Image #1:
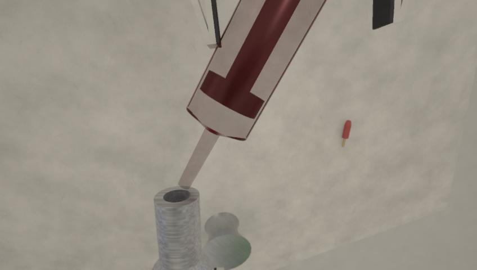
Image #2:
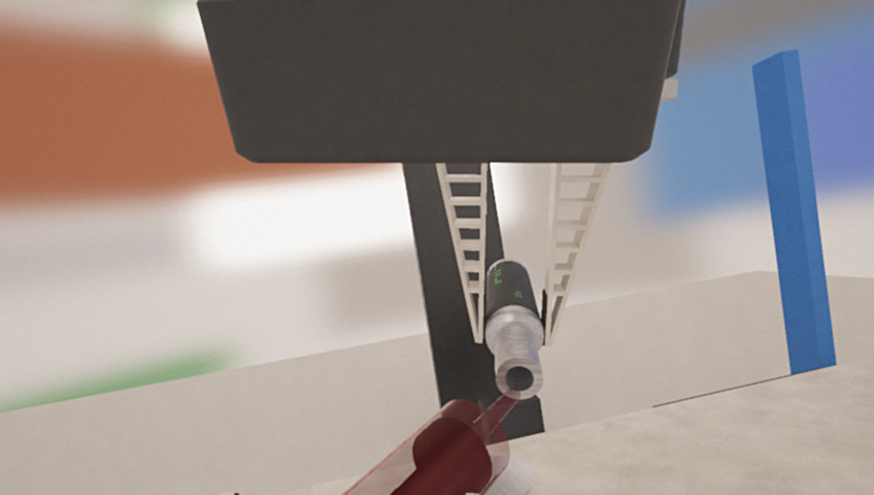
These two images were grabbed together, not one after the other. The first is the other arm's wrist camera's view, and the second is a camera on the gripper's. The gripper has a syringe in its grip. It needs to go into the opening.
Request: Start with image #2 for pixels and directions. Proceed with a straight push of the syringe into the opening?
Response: No. Swing the syringe's back end 28° right and 5° away from the camera, pivoting on its leading end. Move the syringe 2 mm right and 4 mm towards the camera. Then slide it straight in.
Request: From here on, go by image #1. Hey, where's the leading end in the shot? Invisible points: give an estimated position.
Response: [183, 185]
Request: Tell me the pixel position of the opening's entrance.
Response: [177, 195]
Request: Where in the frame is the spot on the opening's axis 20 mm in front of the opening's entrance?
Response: [173, 134]
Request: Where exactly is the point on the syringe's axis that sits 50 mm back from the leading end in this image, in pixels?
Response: [258, 45]
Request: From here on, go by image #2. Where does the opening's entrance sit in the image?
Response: [519, 378]
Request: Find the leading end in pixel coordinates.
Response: [514, 393]
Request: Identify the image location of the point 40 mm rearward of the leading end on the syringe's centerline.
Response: [436, 475]
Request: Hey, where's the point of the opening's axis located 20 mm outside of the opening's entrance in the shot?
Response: [524, 421]
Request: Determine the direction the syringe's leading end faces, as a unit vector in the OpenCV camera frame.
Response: [0.59, -0.21, 0.78]
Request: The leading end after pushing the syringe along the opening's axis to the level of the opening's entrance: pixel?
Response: [514, 390]
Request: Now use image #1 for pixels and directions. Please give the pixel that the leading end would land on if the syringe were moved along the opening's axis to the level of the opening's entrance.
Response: [184, 189]
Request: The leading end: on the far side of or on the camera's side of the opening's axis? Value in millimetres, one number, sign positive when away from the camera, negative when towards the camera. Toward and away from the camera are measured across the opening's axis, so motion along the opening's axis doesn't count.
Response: 4
